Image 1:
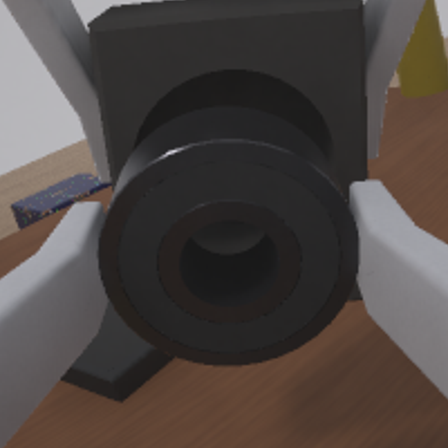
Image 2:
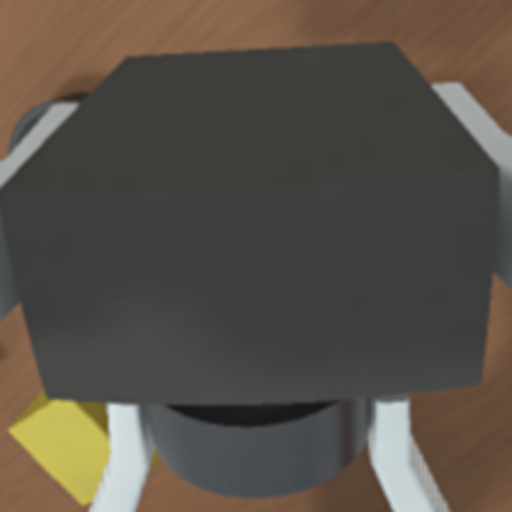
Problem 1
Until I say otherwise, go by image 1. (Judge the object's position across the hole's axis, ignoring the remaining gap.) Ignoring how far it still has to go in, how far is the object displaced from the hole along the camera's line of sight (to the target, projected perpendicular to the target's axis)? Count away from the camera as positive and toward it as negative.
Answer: +2.7 mm
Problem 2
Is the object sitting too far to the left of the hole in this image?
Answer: Yes
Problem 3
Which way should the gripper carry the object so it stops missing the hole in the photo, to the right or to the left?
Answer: It should carry it to the right.
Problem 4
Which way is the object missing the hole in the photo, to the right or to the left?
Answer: It's missing it to the left.
